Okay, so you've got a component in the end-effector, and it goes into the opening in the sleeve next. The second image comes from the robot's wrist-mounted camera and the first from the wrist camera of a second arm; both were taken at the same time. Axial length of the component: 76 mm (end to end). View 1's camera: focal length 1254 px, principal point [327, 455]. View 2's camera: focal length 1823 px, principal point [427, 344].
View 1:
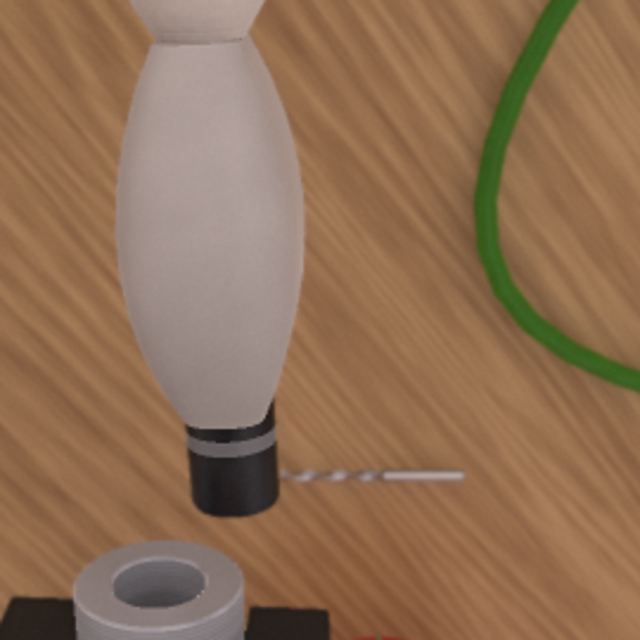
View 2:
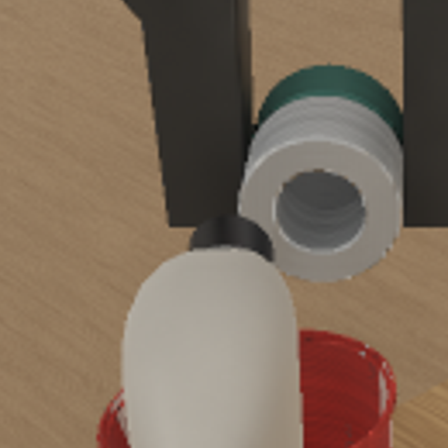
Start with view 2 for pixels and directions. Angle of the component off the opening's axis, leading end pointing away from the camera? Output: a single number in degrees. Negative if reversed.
-1
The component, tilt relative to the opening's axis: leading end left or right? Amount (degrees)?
Left, 4°
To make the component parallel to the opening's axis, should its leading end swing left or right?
Right
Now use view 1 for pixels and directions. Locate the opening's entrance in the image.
[158, 581]
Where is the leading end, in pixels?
[236, 499]
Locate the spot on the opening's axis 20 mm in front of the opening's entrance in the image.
[150, 424]
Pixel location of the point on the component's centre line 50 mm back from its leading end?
[200, 24]
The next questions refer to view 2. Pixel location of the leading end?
[230, 250]
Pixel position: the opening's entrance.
[320, 212]
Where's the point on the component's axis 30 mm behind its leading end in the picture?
[215, 401]
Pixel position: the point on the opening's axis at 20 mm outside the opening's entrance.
[308, 295]
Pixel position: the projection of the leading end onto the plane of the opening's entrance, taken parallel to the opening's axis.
[241, 203]
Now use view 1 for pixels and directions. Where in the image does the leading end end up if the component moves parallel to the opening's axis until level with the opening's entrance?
[237, 590]
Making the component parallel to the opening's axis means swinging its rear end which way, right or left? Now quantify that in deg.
Right, 3°
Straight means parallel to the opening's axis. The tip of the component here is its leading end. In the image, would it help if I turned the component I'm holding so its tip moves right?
No
